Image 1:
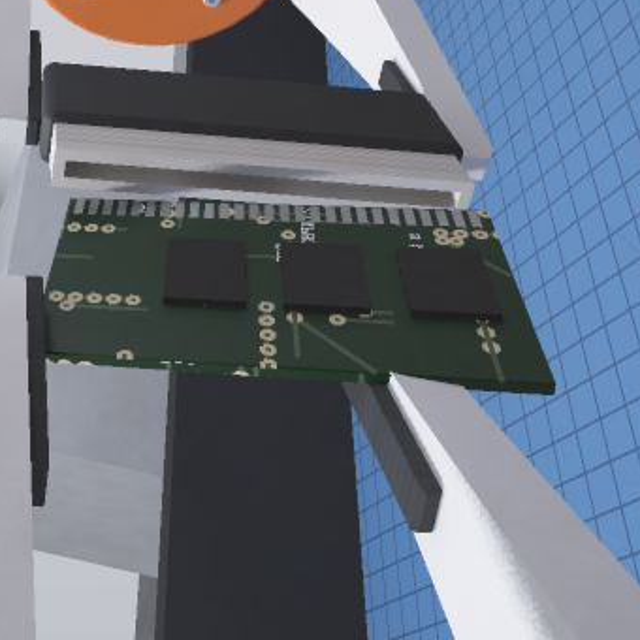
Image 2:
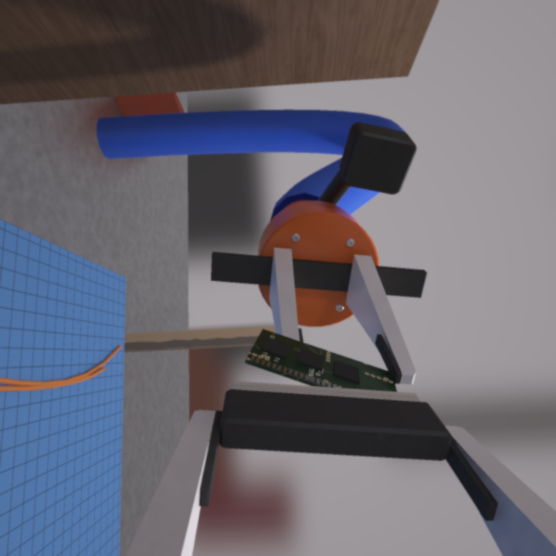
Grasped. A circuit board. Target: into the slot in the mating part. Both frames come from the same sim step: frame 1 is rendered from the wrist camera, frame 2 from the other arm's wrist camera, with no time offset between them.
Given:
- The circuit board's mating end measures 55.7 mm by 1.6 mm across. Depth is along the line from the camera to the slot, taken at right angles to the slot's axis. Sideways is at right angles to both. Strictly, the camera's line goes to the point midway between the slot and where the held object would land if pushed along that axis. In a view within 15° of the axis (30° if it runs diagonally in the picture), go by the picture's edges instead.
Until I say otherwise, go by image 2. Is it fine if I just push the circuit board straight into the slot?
No. Swing the circuit board's rear end 10.3 deg to the left and 3.7 deg toward the viewer, pivoting on its leading end. Twist it 10.9 deg clockwise, as seen from its rear end. Then push it straight in.

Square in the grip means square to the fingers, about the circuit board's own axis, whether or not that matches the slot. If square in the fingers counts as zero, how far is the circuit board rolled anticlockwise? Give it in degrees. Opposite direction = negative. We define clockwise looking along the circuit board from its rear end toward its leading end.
10.9
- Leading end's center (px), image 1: (270, 208)
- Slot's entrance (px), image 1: (262, 184)
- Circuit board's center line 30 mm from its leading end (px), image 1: (277, 366)
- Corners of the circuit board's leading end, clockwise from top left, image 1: (75, 197), (480, 209), (480, 219), (76, 206)
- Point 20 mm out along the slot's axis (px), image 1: (297, 279)
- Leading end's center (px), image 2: (322, 387)
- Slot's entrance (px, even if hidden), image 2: (324, 395)
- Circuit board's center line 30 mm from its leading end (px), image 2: (325, 352)
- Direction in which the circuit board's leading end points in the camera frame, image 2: [-0.16, 0.22, -0.96]
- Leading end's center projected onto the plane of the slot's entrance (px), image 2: (324, 396)
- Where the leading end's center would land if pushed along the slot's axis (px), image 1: (261, 185)

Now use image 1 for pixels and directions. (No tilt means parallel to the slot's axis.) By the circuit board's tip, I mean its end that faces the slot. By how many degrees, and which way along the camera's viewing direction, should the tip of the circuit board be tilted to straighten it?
5.2° toward the camera

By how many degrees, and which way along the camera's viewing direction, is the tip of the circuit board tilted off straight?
5.2° away from the camera
